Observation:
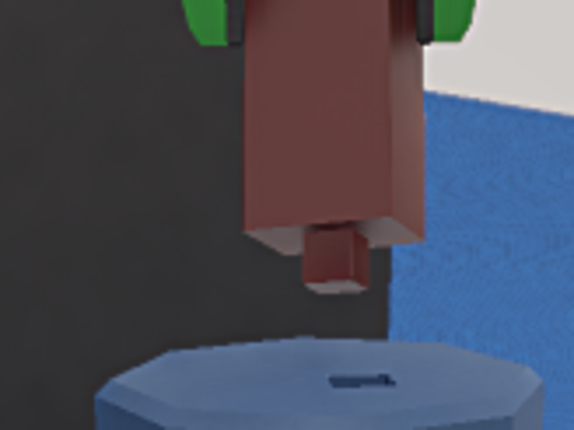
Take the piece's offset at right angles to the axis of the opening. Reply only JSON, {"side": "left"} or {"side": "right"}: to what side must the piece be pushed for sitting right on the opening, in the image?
{"side": "right"}
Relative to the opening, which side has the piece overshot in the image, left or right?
Left
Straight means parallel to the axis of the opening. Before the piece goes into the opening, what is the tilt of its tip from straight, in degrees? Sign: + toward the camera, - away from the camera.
+20.6°
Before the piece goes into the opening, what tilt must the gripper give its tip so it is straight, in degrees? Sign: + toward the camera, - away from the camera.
-20.6°
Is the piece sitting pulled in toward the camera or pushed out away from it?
Pushed out away from the camera, 17 mm.
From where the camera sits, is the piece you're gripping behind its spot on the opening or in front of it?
Behind
